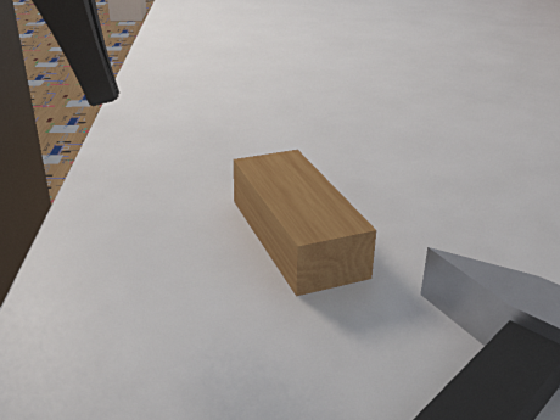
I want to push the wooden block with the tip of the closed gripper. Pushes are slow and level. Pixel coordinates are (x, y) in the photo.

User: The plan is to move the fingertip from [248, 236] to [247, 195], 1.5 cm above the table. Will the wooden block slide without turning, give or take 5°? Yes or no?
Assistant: No
